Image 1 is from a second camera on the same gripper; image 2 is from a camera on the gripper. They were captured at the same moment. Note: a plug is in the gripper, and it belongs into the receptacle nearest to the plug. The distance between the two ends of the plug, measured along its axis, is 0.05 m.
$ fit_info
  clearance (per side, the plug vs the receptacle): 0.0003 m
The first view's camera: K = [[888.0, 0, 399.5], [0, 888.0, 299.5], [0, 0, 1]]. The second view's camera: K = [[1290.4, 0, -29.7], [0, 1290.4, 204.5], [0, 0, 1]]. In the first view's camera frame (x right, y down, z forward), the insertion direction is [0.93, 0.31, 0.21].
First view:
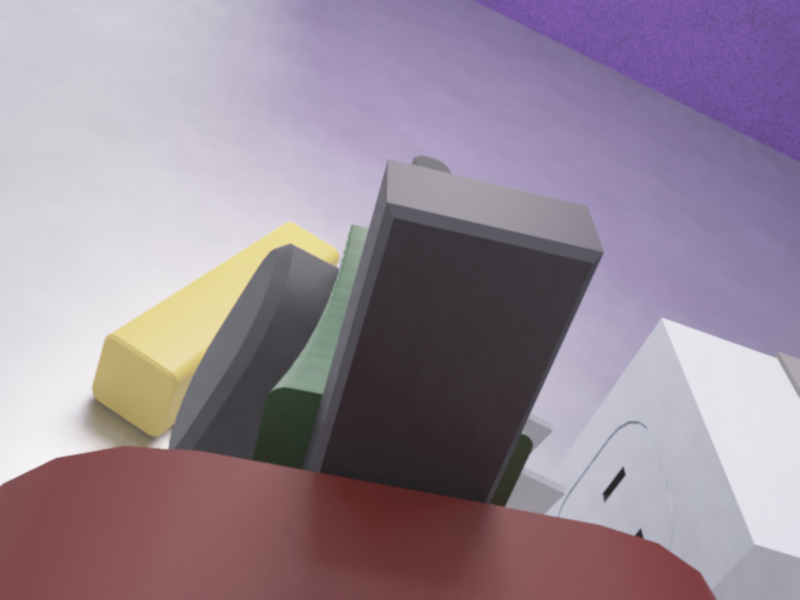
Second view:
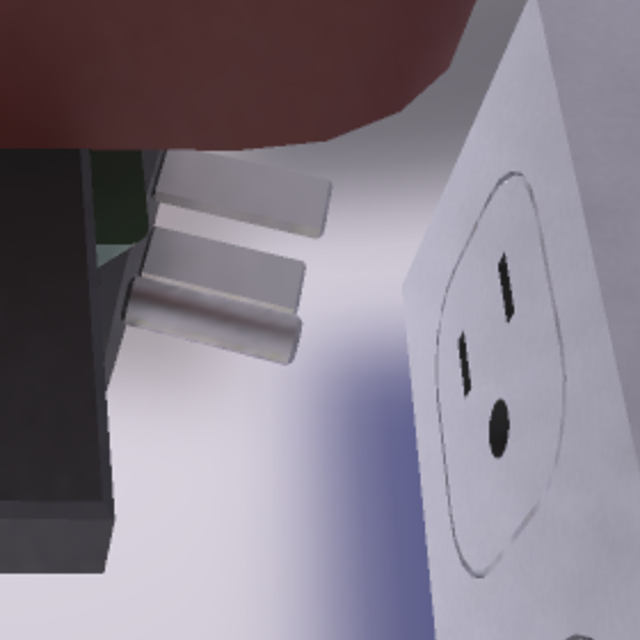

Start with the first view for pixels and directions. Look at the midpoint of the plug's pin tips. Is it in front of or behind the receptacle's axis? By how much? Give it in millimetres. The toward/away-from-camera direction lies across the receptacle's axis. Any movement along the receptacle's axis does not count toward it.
In front, 5.1 mm
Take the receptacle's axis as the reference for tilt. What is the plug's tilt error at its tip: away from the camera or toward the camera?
The tip is off by 6° away from the camera.
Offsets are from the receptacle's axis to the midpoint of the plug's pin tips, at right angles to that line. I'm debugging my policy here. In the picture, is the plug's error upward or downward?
Upward
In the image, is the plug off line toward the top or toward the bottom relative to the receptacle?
Toward the top
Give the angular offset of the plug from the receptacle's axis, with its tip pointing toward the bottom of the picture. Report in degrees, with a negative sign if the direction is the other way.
7
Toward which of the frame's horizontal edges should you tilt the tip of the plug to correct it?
Toward the top edge
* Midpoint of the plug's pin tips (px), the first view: (525, 492)
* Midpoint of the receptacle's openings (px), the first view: (605, 535)
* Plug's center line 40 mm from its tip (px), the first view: (286, 380)
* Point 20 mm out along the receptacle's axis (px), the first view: (490, 501)
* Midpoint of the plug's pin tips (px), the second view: (306, 292)
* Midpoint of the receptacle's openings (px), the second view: (491, 373)
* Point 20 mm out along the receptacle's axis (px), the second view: (271, 347)
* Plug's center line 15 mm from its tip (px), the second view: (151, 255)
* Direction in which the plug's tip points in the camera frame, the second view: [0.95, 0.23, -0.20]
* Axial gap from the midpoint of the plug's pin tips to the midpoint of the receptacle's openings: 17.0 mm
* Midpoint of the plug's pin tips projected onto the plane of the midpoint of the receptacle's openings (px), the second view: (489, 312)
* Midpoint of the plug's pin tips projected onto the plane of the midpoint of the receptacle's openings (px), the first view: (625, 522)
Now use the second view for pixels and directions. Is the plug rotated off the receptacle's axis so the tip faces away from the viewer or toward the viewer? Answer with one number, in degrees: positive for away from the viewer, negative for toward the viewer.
-6
